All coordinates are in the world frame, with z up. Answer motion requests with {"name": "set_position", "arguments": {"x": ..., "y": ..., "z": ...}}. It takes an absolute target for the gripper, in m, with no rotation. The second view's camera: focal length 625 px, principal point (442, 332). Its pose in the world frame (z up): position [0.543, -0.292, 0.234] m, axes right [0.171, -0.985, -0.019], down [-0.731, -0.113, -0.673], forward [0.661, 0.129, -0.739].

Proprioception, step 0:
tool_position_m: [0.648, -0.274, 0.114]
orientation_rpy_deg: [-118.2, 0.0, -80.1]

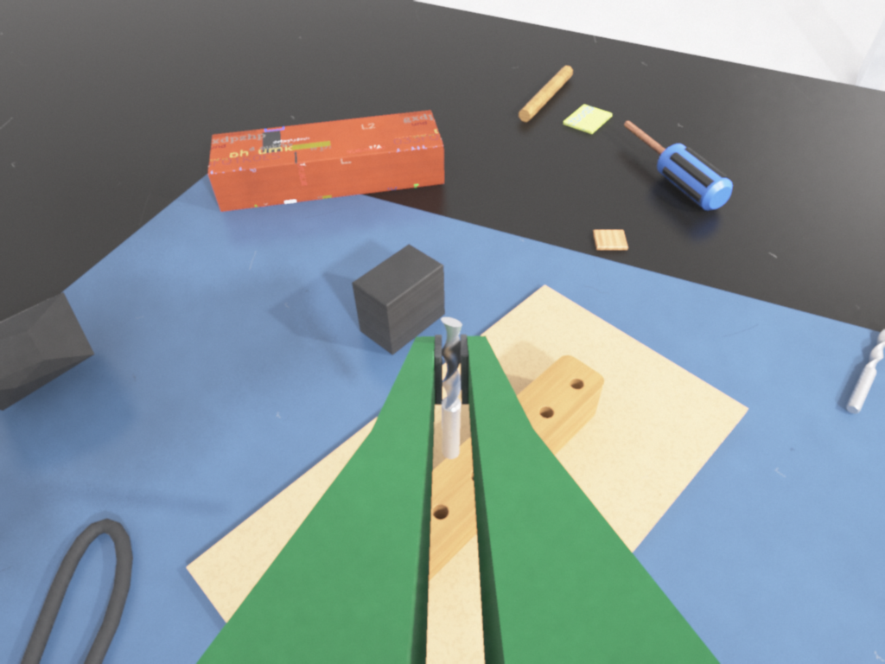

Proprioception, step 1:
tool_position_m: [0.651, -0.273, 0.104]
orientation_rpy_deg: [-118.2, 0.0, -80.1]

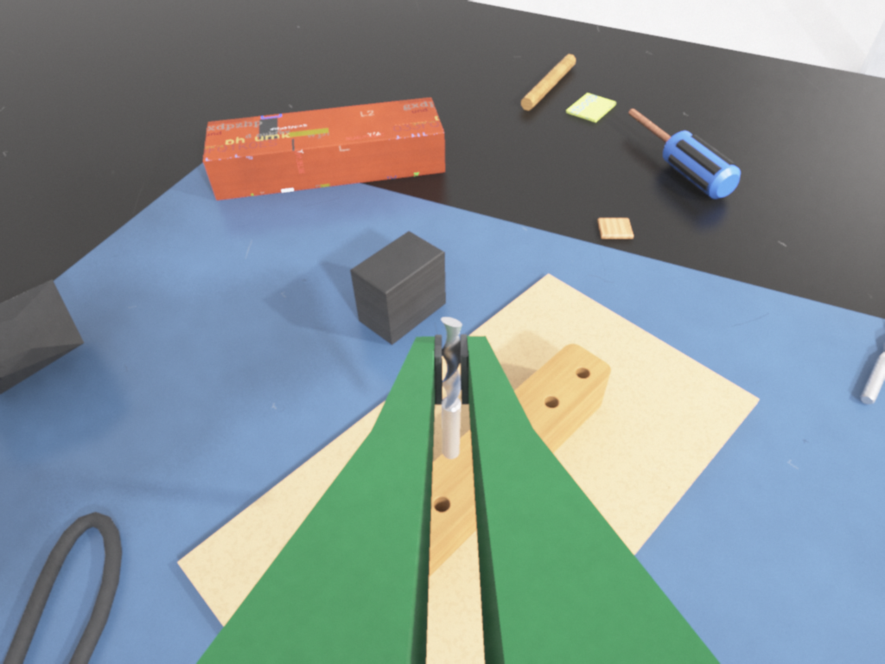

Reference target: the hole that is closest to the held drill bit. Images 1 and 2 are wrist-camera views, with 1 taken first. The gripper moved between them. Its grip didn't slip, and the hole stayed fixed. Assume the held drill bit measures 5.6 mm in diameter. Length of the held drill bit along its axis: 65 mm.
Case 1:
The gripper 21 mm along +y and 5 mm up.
{"name": "set_position", "arguments": {"x": 0.651, "y": -0.252, "z": 0.109}}
